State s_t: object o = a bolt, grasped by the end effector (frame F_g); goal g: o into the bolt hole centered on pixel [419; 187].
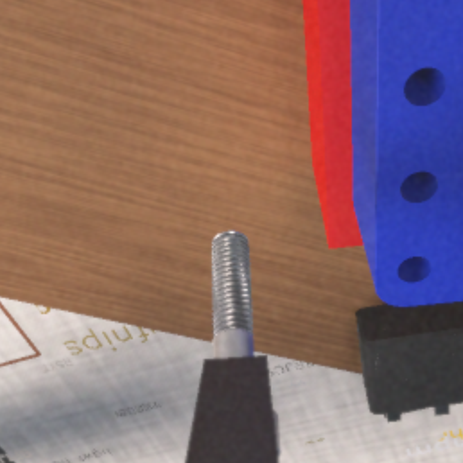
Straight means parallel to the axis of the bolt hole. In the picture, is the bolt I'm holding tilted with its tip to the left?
No

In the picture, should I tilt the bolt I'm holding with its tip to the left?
Yes

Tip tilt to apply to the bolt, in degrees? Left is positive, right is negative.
+3°

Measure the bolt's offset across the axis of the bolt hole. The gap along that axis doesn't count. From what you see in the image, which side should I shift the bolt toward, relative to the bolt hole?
The right

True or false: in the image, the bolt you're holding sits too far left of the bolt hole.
True

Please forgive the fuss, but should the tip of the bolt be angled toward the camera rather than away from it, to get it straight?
No
